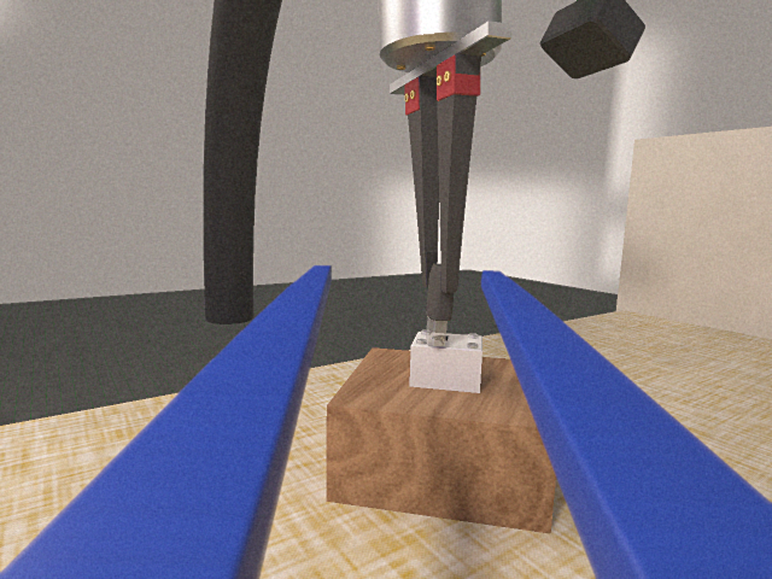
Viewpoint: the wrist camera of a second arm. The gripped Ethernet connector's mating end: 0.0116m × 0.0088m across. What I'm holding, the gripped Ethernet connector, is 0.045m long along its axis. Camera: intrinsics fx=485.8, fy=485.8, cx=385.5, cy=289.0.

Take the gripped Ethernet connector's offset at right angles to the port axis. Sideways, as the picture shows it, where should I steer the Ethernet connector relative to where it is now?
Further right

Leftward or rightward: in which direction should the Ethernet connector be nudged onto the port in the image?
Rightward

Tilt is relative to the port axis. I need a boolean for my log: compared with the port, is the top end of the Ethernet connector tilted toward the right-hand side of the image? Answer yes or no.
yes

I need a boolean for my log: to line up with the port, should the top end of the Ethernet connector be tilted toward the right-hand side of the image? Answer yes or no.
no

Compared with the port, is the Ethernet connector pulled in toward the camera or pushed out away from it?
Pulled in
